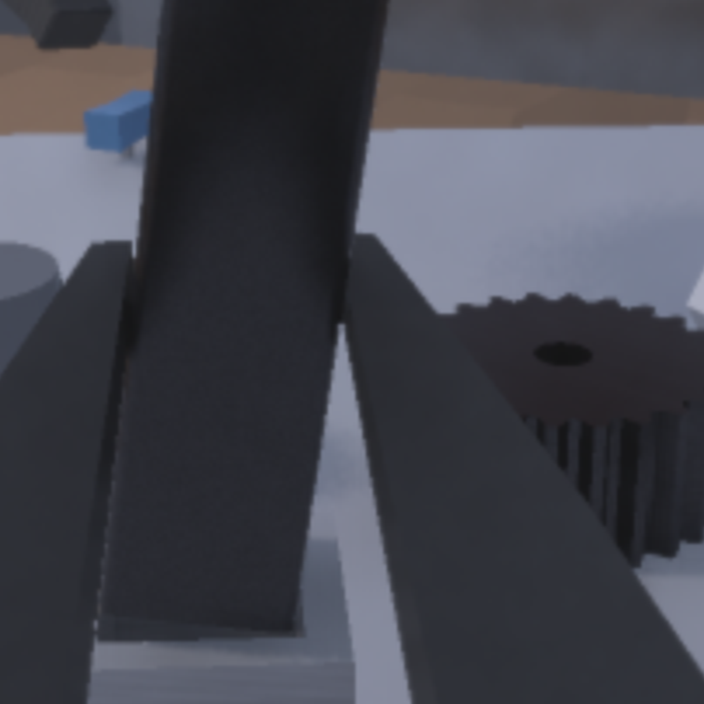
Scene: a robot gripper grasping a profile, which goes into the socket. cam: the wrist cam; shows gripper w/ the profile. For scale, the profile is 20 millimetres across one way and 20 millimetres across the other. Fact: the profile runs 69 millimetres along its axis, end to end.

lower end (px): [198, 572]
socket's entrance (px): [200, 584]
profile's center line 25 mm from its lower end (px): [225, 358]
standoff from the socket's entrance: 0.002 m
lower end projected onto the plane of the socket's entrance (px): [198, 586]
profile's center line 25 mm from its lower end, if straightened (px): [188, 357]
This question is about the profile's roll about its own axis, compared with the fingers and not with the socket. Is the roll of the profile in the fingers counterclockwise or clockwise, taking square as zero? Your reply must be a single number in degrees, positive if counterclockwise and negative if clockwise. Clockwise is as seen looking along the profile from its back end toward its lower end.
-1
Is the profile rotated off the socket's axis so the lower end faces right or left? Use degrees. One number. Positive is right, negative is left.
-9
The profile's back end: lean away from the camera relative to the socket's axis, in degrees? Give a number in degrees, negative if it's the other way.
0
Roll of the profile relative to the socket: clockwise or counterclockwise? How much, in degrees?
1 degree clockwise
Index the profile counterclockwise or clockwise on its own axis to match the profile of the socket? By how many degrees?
1 degree counterclockwise
